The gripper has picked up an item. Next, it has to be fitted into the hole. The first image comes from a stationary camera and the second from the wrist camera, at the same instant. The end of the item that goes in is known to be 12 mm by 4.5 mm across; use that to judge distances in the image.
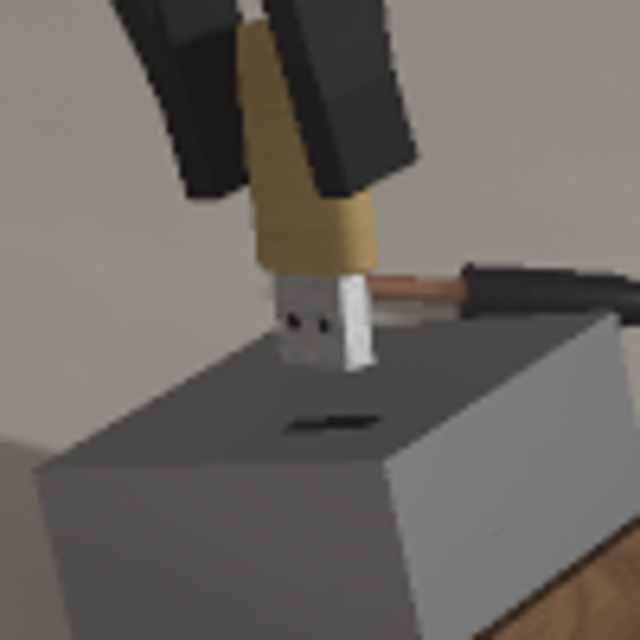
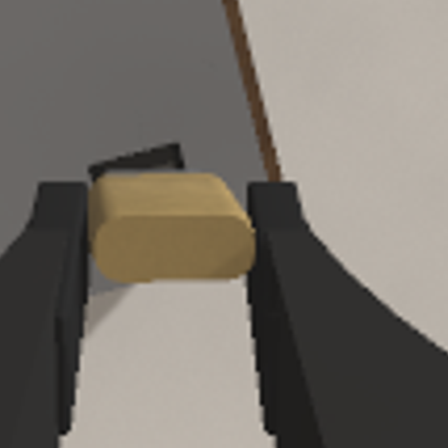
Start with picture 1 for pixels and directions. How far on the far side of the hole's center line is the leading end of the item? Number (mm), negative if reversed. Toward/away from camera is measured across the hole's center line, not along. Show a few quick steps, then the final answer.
Picture 1: tip at (327, 364), hole at (331, 423)
Picture 2: tip at (152, 188), hole at (137, 171)
Let g be the gap along the axis, d the offset away from picture 1's camera, and s the offset to the right in picture 1
s ≈ 1.0 mm
In picture 1 it looks 7.3 mm out along the axis: 0.96 g + 0.26 d = 7.3
In picture 2 it looks 1.8 mm across the axis (right is positive): -0.74 d + 0.67 s = 1.8
Solving: g = 8.0 mm, d = -1.5 mm
So: -1.5
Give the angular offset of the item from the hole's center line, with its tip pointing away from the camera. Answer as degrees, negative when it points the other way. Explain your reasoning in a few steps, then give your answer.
If it were straight, the item would be seen about 76° from end-on
It's seen about 78° from end-on
Its rear end leans 78 - 76 = 2° farther from the camera, so its tip points closer to the camera
So: -2
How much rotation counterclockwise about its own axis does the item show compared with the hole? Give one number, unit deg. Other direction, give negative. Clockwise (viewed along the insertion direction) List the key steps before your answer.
Across its tip, its midline runs from (313, 368) to (340, 360)
Matched to the hole, that would run from (317, 368) to (336, 360)
So it's rolled about 15° clockwise
So: -15
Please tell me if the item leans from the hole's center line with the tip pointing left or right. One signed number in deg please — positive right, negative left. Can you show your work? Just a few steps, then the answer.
Tip at (327, 364)
20 mm back along its center line: (311, 206)
If it were straight, that would be at (294, 210)
The difference has a component of 17.9 px right
At about 8.38 px/mm, that's 17.9 / 8.38 = 2.1 mm
Its rear end leans asin(2.1 / 20) = 6° that way, so its tip points left
So: -6
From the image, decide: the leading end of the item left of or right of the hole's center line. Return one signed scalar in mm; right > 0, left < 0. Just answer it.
+1.0
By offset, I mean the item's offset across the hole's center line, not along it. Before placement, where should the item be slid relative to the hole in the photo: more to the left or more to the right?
It should be slid more to the left.
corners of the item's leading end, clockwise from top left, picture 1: (280, 364), (307, 356), (375, 364), (347, 372)
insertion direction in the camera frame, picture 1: [0.26, 0.94, 0.23]
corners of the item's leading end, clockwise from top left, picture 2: (105, 171), (198, 170), (199, 205), (105, 206)
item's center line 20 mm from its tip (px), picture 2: (161, 213)
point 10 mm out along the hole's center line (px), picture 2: (138, 190)
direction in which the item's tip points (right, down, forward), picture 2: [-0.06, -0.17, 0.98]
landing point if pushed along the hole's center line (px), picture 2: (151, 173)
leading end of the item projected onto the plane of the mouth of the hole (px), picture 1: (340, 425)
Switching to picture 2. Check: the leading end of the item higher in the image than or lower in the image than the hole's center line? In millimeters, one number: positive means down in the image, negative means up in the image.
+0.3
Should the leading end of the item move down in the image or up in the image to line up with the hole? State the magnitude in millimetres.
0.3 mm up
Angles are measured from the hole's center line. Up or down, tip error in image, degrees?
Down 6°
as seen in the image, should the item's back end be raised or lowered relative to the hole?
it should be lowered.
